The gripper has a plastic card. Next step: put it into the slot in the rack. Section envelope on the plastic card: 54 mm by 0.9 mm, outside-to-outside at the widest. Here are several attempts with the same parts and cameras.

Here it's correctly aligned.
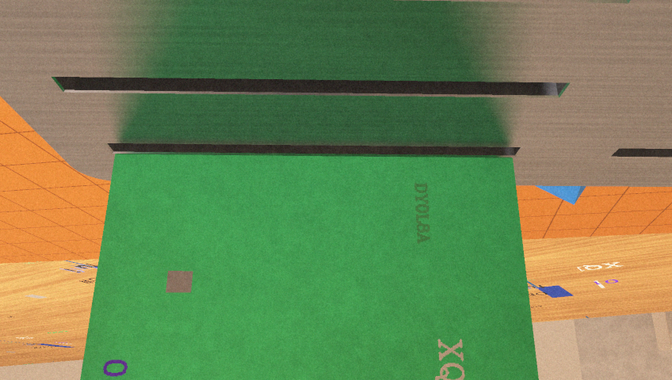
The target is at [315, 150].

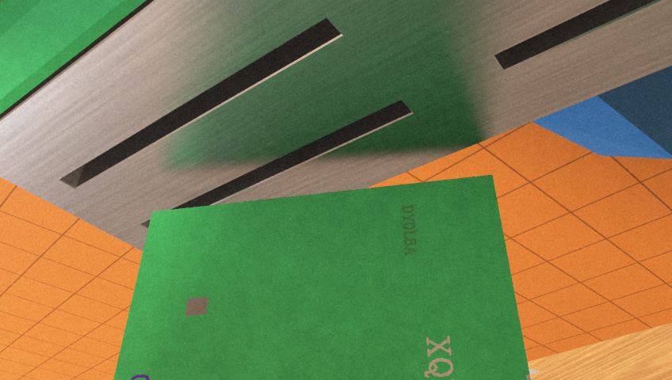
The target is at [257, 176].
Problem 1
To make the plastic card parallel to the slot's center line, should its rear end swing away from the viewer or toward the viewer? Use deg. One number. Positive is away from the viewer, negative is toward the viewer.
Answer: 0
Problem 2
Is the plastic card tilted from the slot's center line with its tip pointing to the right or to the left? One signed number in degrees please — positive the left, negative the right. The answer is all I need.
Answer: +2
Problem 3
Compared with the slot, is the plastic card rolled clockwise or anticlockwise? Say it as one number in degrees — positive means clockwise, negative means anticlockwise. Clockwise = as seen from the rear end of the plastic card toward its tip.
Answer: +26
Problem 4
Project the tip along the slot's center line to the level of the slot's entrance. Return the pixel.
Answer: [316, 176]
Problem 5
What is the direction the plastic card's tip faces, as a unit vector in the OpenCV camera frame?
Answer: [0.01, -0.81, 0.59]

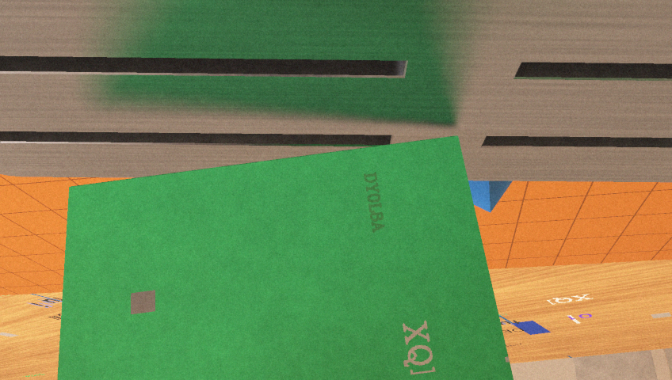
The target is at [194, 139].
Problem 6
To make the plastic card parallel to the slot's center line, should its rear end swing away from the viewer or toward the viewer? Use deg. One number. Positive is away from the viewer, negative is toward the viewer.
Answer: -2
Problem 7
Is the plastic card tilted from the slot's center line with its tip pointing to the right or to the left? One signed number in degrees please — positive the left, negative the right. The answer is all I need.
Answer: +7
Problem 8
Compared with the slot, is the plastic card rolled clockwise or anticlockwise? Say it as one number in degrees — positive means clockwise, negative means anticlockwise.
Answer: -4
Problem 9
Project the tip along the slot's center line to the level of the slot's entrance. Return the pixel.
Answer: [265, 137]
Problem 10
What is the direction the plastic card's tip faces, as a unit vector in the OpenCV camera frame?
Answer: [-0.12, -0.92, 0.38]

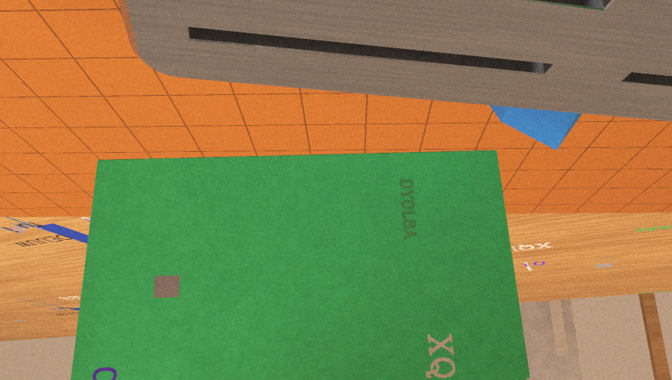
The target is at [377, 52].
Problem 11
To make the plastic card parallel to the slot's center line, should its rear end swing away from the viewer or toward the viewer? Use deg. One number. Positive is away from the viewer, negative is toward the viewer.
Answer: 0
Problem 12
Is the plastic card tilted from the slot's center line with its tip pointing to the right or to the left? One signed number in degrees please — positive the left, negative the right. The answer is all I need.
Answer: +2
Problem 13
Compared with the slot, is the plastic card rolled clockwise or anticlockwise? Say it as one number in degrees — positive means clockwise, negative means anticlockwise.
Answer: -8
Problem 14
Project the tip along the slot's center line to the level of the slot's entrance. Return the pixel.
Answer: [302, 42]
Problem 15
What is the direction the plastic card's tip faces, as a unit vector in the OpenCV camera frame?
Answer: [-0.03, -0.93, 0.36]
